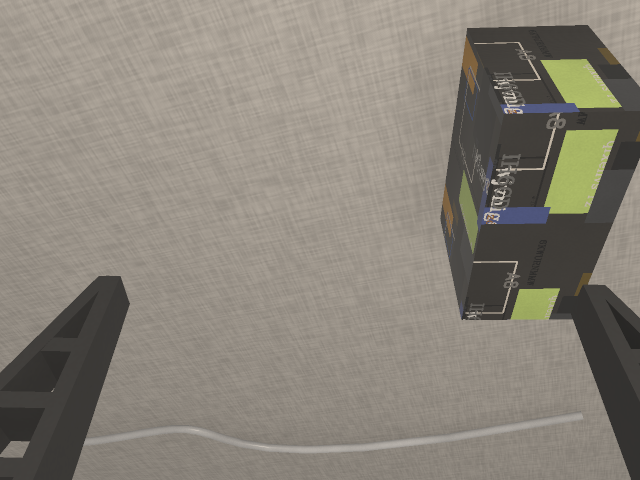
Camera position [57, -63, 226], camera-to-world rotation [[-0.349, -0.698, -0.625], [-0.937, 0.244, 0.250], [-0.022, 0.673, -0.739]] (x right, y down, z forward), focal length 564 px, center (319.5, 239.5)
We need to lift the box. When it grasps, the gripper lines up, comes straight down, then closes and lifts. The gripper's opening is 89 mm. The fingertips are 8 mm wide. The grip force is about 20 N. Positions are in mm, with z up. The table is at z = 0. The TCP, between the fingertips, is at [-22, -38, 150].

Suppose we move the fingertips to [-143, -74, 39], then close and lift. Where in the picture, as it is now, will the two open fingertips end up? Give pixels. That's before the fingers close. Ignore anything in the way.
[405, 262] and [599, 266]

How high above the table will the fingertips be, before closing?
39 mm

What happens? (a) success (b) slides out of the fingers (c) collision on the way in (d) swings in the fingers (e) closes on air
a
